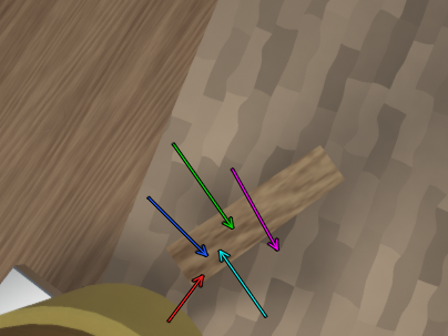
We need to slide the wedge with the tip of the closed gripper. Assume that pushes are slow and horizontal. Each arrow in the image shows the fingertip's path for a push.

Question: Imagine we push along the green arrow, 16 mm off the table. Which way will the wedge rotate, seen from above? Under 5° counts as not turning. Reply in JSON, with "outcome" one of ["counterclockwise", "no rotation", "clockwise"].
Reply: {"outcome": "counterclockwise"}
